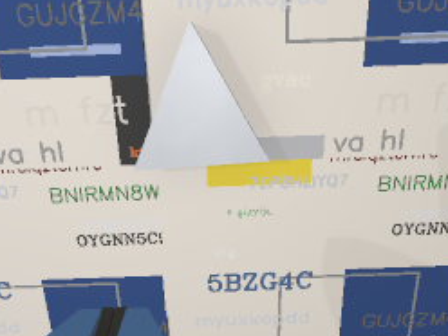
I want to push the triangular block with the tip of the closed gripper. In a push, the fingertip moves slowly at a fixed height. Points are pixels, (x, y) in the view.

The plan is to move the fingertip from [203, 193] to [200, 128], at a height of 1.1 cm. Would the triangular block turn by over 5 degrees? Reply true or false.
false
